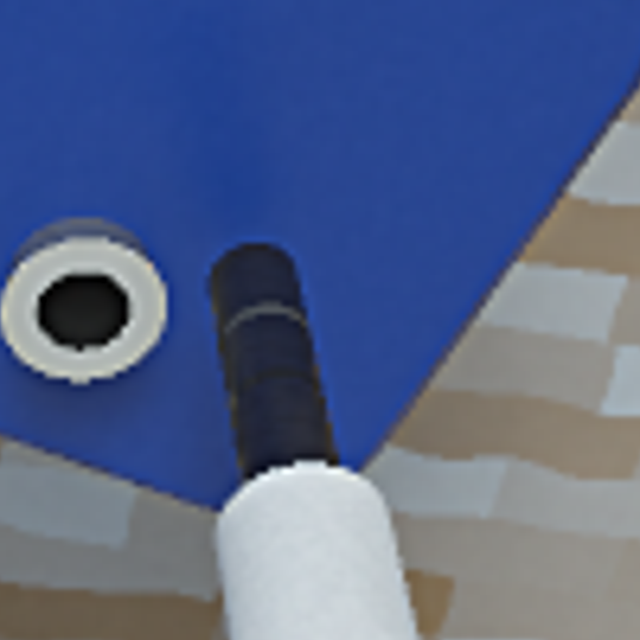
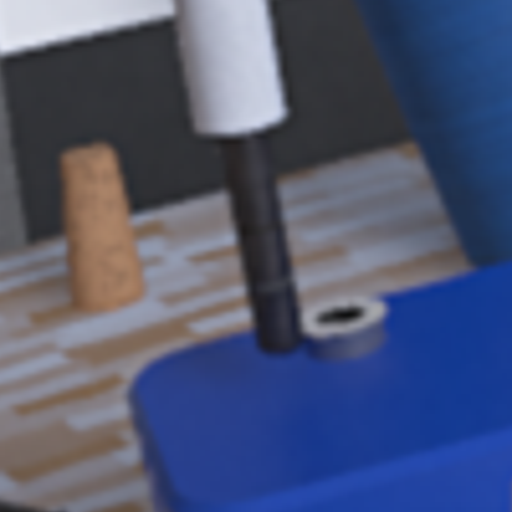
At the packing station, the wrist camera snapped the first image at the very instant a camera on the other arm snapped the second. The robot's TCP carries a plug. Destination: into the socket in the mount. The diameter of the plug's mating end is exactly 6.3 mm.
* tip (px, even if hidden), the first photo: (251, 273)
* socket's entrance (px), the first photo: (83, 311)
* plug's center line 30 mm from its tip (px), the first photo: (302, 534)
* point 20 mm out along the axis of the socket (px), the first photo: (101, 479)
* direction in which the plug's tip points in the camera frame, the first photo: [0.01, -0.66, 0.75]
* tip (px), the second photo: (282, 349)
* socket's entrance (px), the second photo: (340, 316)
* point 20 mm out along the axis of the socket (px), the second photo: (312, 170)
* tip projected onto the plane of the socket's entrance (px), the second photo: (283, 354)
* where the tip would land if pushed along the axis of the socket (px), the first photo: (250, 268)

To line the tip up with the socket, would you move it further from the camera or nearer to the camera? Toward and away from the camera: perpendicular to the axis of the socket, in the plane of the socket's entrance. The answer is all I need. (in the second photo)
further

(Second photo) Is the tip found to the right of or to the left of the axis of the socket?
left

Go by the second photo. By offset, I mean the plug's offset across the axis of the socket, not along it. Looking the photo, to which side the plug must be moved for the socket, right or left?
Right

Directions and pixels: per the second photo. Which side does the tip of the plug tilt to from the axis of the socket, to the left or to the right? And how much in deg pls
left, 1°

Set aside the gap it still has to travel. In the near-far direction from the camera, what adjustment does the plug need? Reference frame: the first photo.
Move it farther from the camera.

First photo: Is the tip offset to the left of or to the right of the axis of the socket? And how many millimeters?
right, 12.2 mm
